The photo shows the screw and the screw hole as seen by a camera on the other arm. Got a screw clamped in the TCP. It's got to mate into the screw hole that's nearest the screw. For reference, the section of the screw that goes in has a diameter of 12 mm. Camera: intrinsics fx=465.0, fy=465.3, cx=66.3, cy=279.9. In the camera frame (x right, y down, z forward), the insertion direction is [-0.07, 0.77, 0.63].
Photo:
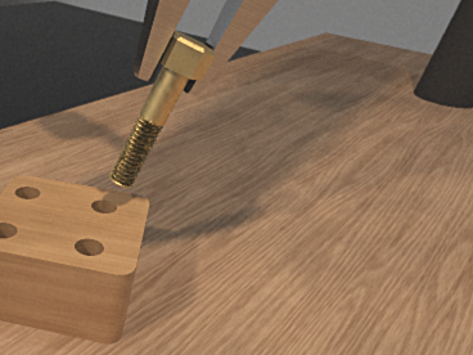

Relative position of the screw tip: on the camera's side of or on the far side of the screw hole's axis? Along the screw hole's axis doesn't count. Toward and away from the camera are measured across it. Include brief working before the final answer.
Tip at (120, 181), screw hole at (104, 206)
Gap along the axis ≈ 11.3 mm
Pushed straight in, it lands at (117, 202)
Its miss has a component of 5.5 px away from the camera
Scale that way ≈ 1.06 px/mm
Offset = 5.5 / 1.06 = 5.2 mm
Answer: Far side

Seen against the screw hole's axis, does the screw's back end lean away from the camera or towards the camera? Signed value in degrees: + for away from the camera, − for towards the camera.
4

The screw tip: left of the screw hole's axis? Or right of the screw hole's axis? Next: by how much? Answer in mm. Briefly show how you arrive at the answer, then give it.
Tip at (120, 181), screw hole at (104, 206)
Gap along the axis ≈ 11.3 mm
Pushed straight in, it lands at (117, 202)
Its miss has a component of 12.6 px right
Scale that way ≈ 2.12 px/mm
Offset = 12.6 / 2.12 = 5.9 mm
Answer: Right, 5.9 mm

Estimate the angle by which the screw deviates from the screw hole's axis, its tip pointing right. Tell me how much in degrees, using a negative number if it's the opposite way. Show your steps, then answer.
Tip at (120, 181)
50 mm back along its center line: (174, 74)
If it were straight, that would be at (138, 65)
The difference has a component of 38.1 px right
At about 2.55 px/mm, that's 38.1 / 2.55 = 14.9 mm
Its back end leans asin(14.9 / 50) = 17° that way, so its tip points left
Answer: -17
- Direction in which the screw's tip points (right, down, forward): [-0.37, 0.73, 0.57]
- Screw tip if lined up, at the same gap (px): (106, 184)
